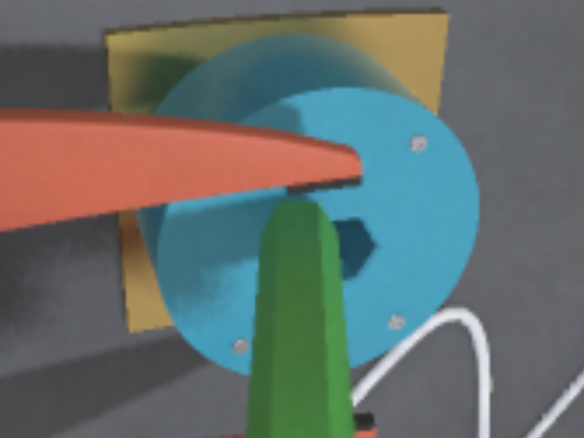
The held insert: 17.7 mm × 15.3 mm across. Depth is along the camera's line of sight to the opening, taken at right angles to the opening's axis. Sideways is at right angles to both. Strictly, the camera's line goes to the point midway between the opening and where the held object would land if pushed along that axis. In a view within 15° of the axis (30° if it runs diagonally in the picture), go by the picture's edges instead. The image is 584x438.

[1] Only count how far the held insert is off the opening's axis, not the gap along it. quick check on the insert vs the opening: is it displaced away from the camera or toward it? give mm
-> toward the camera, 17 mm
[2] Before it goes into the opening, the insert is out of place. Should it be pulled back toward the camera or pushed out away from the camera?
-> Pushed out
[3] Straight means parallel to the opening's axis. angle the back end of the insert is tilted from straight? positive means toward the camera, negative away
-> +14°
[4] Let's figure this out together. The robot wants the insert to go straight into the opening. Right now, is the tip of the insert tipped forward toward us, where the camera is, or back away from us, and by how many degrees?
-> Back away from us, 14 degrees.
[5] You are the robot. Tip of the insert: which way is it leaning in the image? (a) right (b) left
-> a
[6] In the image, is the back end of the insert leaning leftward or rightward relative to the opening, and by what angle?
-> Leftward, 12°
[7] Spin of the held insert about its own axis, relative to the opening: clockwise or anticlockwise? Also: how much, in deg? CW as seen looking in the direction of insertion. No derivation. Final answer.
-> 1° anticlockwise
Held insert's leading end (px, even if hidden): (299, 230)
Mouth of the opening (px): (339, 253)
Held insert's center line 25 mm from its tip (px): (299, 279)
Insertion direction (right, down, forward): [-0.29, -0.64, 0.71]
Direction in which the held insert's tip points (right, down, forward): [0.00, -0.58, 0.82]
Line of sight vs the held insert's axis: 24°
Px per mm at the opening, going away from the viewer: 3.2
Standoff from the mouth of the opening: 6 mm
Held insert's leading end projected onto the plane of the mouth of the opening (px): (291, 217)
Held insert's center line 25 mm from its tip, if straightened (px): (334, 289)
